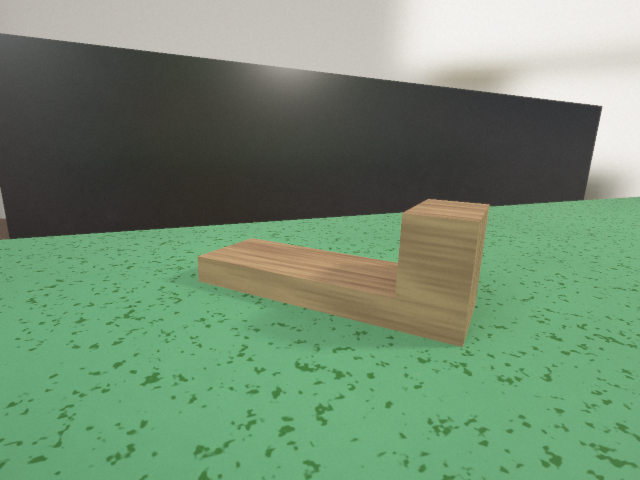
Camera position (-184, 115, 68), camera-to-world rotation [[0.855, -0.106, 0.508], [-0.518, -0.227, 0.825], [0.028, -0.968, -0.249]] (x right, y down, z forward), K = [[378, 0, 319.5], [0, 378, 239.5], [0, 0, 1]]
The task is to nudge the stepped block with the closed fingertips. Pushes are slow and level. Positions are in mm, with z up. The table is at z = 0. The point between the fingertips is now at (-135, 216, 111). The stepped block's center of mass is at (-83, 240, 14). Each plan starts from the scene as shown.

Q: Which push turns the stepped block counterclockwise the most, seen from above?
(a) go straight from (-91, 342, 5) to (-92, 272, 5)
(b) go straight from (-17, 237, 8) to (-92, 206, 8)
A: (a)

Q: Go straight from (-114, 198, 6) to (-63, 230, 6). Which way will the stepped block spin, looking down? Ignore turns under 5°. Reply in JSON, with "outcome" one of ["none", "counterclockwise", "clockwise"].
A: {"outcome": "counterclockwise"}

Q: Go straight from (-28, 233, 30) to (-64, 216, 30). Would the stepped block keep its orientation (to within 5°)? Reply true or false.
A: false

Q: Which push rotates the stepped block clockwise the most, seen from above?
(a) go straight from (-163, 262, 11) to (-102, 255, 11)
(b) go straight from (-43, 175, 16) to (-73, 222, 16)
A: (a)

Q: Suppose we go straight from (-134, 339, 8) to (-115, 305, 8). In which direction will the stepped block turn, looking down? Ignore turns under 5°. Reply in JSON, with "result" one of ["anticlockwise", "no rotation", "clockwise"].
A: {"result": "no rotation"}

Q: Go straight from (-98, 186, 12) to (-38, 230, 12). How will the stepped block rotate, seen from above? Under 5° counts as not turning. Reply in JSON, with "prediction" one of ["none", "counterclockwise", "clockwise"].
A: {"prediction": "counterclockwise"}

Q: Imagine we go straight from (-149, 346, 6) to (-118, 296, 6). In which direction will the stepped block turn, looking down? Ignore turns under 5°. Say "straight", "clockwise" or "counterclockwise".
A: straight

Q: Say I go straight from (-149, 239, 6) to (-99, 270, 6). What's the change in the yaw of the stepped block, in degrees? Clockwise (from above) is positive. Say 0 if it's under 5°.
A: 25
